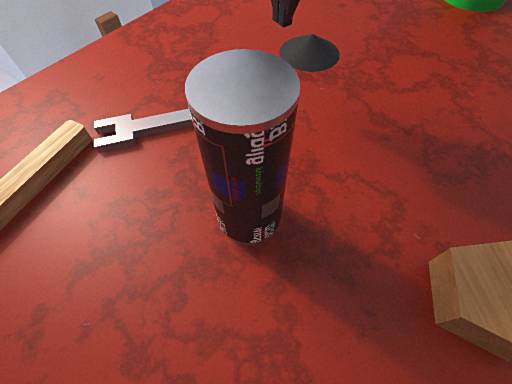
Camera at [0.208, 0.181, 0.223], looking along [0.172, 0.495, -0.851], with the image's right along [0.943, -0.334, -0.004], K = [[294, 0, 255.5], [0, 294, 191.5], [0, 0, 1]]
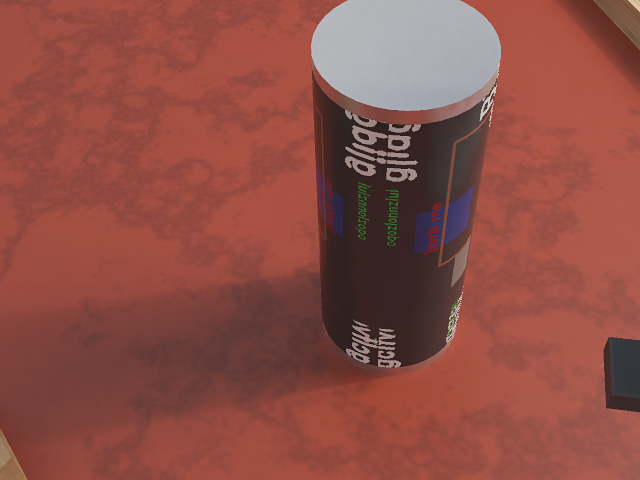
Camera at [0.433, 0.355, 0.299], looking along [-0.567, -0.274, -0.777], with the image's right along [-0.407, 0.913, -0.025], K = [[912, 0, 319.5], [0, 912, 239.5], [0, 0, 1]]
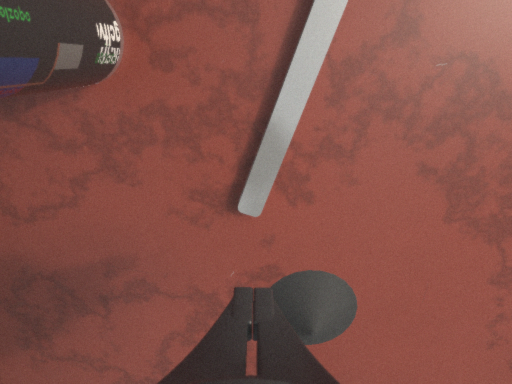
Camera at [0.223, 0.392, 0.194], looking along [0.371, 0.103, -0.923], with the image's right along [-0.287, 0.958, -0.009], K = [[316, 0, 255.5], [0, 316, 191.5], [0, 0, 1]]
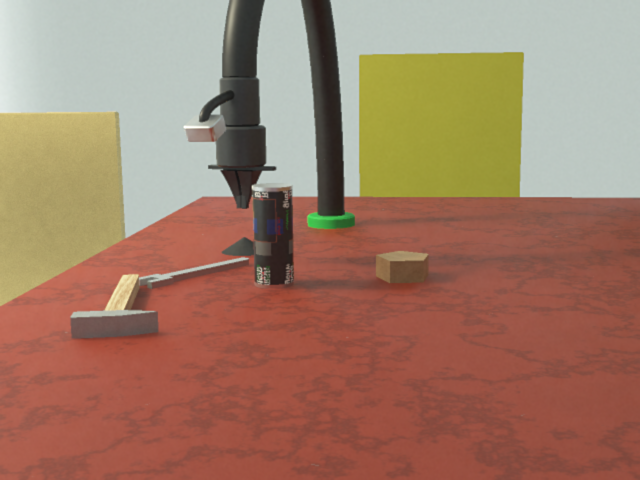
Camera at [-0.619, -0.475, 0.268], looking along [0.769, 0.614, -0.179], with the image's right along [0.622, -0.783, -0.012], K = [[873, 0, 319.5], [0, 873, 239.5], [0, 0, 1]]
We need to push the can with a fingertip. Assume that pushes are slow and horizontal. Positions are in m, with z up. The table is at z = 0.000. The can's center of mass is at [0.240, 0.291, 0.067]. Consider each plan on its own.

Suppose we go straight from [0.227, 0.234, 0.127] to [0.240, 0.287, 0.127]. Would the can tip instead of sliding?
Yes

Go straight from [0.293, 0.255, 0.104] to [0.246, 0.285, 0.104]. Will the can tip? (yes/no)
yes
